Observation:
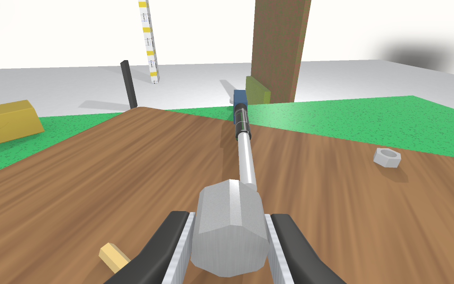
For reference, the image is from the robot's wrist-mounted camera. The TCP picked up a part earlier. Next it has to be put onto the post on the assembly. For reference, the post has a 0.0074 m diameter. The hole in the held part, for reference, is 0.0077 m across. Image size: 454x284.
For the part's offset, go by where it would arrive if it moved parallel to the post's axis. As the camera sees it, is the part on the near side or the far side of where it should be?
the near side
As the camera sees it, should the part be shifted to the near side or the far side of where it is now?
the far side
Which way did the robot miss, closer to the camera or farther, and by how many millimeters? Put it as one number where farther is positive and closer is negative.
-3.4 mm
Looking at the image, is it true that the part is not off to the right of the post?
Yes
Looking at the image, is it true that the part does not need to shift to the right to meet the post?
No
